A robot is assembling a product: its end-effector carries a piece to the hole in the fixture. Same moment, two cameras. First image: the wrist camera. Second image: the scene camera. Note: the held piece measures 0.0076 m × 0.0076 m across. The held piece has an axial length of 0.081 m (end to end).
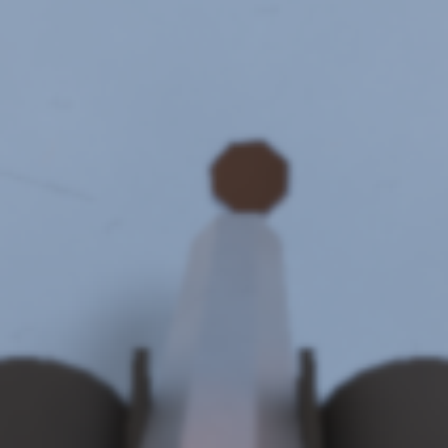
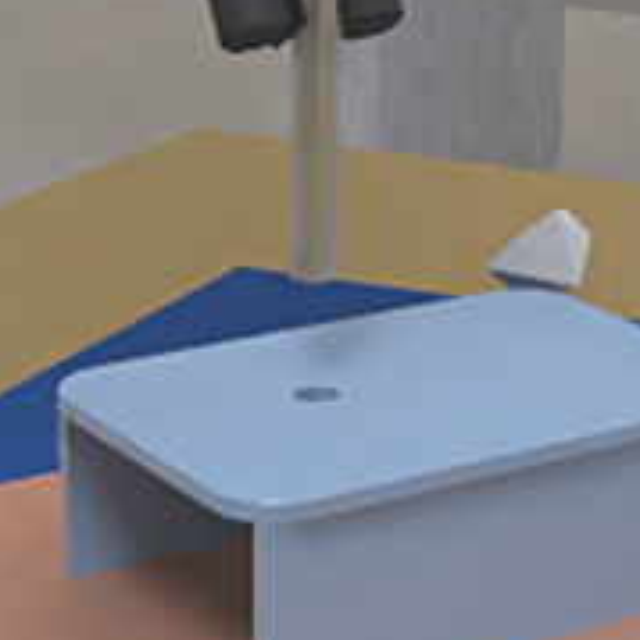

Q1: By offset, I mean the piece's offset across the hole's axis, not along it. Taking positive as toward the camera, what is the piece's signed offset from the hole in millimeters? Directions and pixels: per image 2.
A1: -3.6 mm
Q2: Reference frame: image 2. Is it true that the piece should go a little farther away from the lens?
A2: No
